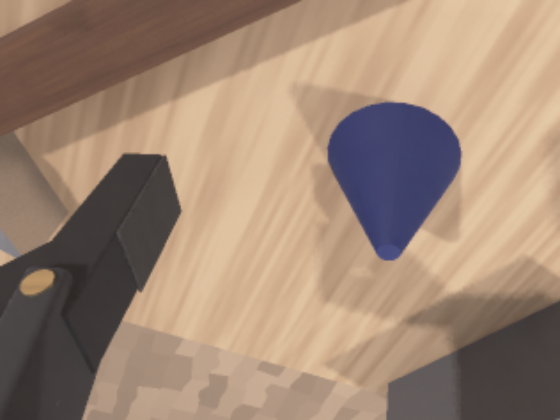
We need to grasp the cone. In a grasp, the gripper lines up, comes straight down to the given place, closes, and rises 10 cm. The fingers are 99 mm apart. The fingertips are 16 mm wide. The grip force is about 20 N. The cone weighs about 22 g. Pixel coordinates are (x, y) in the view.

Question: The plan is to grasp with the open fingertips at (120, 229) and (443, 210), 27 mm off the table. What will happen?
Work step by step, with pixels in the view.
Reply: Way in: clear.
The fingers overlap it by 13 mm from their tips.
Width at the pads: 18 mm
Once gripped, the pads press on it about 25° from head-on.
Weight: about 22 g
Center of mass: (392, 181), 1 mm horizontally from the middle of where it's gripped
The pads can hold that.
Answer: It's held firmly, and lifts cleanly.
